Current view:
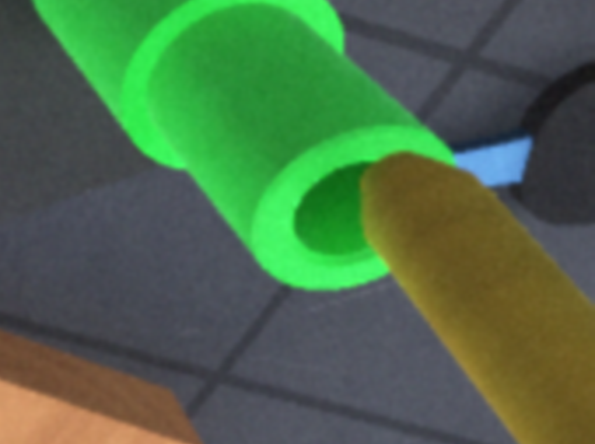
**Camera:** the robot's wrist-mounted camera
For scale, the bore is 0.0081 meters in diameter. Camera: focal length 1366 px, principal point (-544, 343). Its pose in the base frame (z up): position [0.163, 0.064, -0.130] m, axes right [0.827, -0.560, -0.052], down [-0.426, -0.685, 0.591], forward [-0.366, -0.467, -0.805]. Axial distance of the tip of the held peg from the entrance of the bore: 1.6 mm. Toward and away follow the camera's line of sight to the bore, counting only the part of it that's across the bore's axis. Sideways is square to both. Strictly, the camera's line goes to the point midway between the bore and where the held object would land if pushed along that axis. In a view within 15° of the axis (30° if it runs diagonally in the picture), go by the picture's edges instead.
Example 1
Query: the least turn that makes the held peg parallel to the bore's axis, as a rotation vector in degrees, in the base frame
[-4, 3, 0]

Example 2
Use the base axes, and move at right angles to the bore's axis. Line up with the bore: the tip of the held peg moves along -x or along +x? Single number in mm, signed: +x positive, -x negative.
-2

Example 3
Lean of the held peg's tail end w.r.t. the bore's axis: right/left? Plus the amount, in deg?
3.9° left

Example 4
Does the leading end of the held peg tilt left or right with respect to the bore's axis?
Right

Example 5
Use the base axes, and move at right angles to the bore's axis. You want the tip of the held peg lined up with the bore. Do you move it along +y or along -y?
-y

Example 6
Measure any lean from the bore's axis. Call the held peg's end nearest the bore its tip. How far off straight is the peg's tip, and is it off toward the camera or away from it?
3.0°, toward the camera

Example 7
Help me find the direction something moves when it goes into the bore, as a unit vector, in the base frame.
[0.00, 0.00, -1.00]
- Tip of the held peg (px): (393, 174)
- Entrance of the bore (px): (356, 213)
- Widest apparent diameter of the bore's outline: 129 px
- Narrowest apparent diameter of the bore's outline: 84 px
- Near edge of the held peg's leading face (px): (378, 159)
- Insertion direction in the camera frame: [0.05, -0.59, 0.80]
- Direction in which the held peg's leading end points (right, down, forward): [0.05, -0.66, 0.75]
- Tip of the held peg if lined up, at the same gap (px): (366, 225)
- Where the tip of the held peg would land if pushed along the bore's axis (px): (382, 163)
